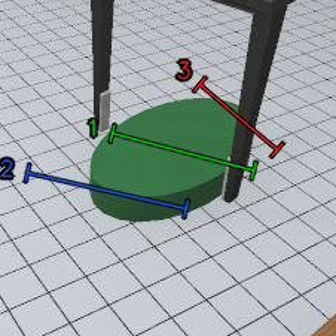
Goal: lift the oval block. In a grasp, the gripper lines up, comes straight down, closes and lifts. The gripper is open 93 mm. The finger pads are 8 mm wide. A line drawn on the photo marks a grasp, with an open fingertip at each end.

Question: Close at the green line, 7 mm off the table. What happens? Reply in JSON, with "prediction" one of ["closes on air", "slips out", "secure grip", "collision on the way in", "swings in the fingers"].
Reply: {"prediction": "secure grip"}
